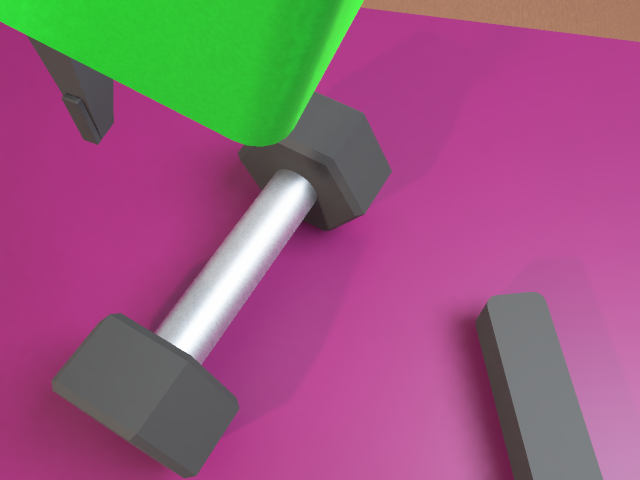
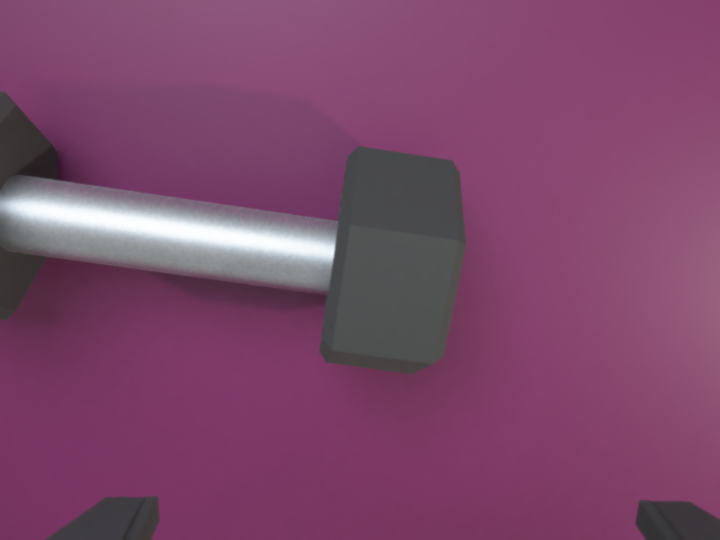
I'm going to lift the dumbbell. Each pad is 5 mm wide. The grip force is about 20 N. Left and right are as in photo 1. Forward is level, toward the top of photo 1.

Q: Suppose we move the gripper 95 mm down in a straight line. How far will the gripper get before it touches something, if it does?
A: All the way
